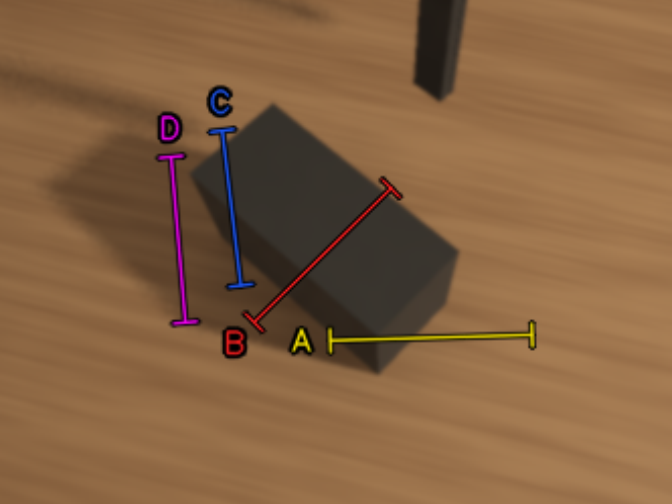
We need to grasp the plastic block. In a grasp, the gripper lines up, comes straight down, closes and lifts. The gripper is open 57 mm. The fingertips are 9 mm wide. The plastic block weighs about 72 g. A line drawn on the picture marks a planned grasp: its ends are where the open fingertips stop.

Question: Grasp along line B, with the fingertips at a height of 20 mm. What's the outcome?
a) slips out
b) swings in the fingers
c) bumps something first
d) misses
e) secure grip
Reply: e
